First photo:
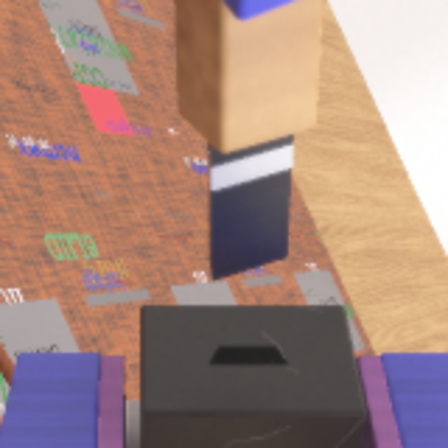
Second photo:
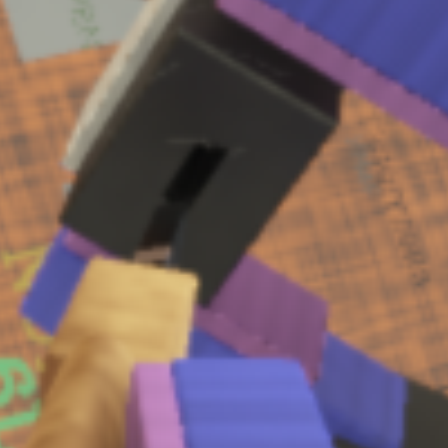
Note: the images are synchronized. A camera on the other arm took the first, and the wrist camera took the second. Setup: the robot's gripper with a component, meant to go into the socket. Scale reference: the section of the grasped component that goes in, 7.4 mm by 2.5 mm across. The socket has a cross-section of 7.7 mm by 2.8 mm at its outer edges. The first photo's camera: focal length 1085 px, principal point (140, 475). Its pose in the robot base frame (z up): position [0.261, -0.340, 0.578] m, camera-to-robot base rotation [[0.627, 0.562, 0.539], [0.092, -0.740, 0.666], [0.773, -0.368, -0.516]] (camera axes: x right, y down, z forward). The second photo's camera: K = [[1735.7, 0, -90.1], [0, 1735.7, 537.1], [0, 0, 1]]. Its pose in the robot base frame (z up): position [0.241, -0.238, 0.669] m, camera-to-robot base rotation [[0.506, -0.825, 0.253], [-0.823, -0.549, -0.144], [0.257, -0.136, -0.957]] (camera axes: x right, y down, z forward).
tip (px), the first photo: (243, 262)
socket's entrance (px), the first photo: (248, 355)
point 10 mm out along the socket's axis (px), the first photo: (256, 269)
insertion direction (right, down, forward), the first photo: [0.00, 0.67, 0.74]
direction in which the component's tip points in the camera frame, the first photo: [0.06, 0.70, 0.71]
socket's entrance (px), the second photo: (192, 176)
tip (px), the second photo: (168, 236)
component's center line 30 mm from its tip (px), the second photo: (90, 429)
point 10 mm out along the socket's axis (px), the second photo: (180, 224)
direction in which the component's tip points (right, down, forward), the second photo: [0.29, -0.57, 0.77]
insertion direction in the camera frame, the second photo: [0.23, -0.56, 0.80]
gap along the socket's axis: 0.011 m
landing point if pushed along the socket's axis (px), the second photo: (182, 185)
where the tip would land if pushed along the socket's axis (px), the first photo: (235, 353)
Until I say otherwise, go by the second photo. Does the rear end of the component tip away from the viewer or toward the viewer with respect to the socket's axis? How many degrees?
away, 2 deg
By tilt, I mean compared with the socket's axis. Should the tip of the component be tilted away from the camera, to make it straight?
Yes
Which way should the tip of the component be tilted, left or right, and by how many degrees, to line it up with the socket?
Left, 3 degrees
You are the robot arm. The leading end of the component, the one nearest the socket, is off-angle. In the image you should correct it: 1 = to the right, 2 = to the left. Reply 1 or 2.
2
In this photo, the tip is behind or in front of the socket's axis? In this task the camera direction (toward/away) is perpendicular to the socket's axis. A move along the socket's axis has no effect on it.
behind
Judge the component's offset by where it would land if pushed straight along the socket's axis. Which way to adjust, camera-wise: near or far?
Near.
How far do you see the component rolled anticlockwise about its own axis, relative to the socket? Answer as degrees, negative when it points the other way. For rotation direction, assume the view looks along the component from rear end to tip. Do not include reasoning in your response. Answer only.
24
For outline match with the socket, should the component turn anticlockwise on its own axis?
no
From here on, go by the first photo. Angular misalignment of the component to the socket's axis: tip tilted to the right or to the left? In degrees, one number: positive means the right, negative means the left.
3
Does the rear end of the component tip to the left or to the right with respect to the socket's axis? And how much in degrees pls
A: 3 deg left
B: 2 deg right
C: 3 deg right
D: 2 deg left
A
